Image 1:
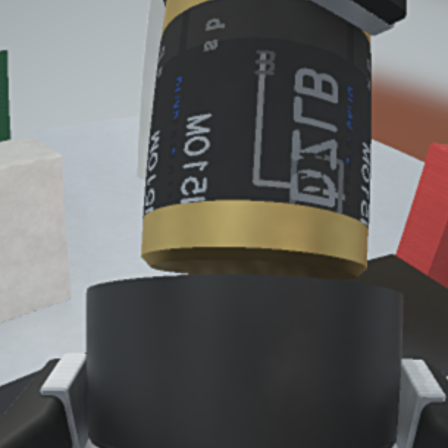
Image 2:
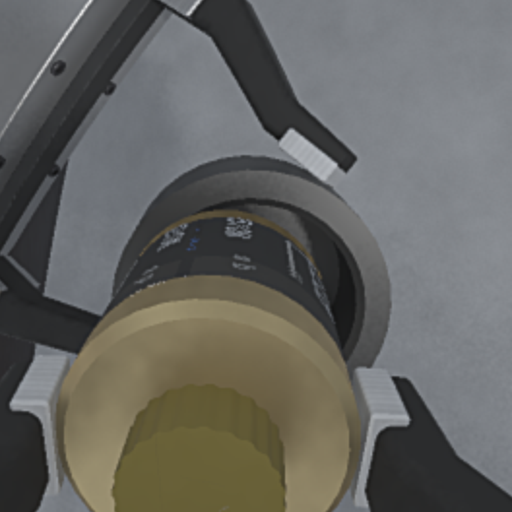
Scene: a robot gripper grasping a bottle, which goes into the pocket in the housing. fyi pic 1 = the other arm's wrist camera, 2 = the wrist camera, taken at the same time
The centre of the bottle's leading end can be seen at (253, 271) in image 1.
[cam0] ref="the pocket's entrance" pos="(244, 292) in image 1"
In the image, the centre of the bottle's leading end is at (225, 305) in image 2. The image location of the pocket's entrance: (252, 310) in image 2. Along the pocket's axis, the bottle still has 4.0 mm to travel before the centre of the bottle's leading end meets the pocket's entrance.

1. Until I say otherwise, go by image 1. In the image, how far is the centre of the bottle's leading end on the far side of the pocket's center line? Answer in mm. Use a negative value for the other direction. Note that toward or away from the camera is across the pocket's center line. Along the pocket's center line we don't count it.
-7.0
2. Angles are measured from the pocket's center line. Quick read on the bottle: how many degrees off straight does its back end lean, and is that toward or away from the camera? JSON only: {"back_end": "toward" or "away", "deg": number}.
{"back_end": "toward", "deg": 2}
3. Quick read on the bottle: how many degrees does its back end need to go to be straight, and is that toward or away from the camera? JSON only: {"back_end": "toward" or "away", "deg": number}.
{"back_end": "away", "deg": 2}
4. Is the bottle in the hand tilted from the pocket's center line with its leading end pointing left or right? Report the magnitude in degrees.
Left, 2 degrees
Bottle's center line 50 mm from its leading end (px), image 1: (265, 62)
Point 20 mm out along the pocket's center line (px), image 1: (246, 207)
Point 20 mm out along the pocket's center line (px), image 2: (256, 341)
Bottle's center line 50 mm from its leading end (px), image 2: (211, 403)
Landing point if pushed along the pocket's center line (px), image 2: (225, 299)
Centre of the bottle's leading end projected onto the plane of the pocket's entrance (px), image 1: (252, 290)
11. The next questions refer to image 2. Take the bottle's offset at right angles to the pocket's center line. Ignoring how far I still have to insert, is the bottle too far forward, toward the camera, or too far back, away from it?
It's too far forward.
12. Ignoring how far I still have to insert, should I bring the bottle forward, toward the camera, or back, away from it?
I should bring it back.
